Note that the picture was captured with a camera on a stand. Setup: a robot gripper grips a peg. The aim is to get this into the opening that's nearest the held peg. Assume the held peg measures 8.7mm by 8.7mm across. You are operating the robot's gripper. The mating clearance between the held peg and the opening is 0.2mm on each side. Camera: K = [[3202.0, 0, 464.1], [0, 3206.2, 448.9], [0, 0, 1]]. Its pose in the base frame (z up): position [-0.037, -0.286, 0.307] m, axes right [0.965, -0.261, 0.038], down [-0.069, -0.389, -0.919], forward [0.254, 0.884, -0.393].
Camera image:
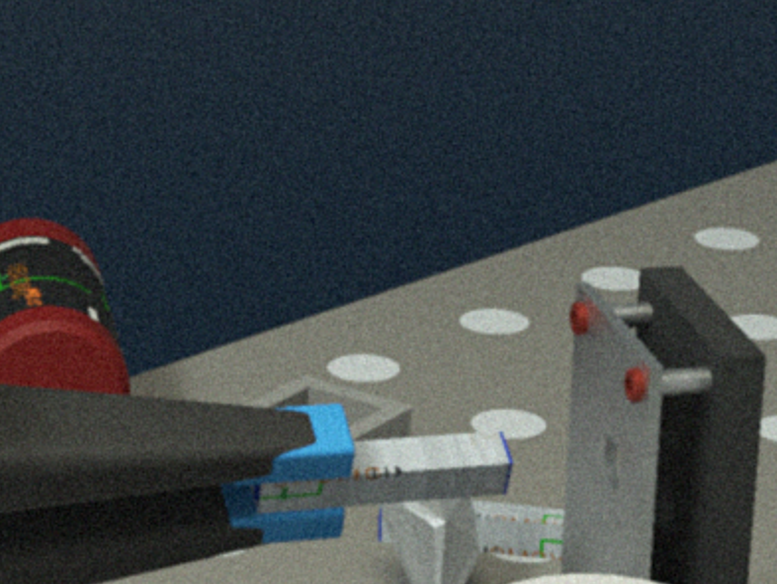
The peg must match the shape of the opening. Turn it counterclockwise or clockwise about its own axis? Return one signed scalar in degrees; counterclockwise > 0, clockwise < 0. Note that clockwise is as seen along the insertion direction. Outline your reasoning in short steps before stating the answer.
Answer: Across its tip, its midline runs from (498, 446) to (509, 478)
Matched to the opening, that would run from (498, 453) to (510, 471)
So it's rolled about 22° clockwise
So: 22
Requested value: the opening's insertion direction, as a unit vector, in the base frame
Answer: [1.00, 0.00, 0.00]
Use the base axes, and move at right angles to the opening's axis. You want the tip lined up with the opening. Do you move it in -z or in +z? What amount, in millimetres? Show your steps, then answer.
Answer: Move down in the image ≈ 1.7 mm, along [0.00, -0.41, -0.91]
Move away from the camera ≈ -3.5 mm, along [0.00, 0.91, -0.41]
z: 1.7 × -0.91 + -3.5 × -0.41 = -0.1 mm
So: -z, 0.1 mm
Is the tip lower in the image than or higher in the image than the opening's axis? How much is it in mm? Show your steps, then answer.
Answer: Tip at (504, 462), opening at (612, 463)
Gap along the axis ≈ 20.6 mm
Pushed straight in, it lands at (605, 455)
Its miss has a component of 8.5 px up in the image
Scale that way ≈ 5.15 px/mm
Offset = 8.5 / 5.15 = 1.7 mm
So: higher, 1.7 mm
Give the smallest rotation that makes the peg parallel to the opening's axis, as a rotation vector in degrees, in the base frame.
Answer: [0, 0, 0]
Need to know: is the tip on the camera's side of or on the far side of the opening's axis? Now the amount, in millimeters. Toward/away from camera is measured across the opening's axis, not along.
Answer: far side, 3.5 mm
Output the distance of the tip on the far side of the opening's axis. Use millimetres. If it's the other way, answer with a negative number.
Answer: 3.5
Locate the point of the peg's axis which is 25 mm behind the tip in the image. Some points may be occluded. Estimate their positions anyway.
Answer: (378, 472)
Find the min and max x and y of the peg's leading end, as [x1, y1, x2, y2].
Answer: [495, 430, 512, 494]
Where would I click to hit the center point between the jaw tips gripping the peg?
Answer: (341, 471)
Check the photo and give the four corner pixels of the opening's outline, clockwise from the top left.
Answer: (606, 432), (620, 450), (617, 493), (603, 475)
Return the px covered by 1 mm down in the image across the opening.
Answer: 5.2
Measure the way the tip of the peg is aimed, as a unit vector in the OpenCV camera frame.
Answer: [0.96, -0.07, 0.26]
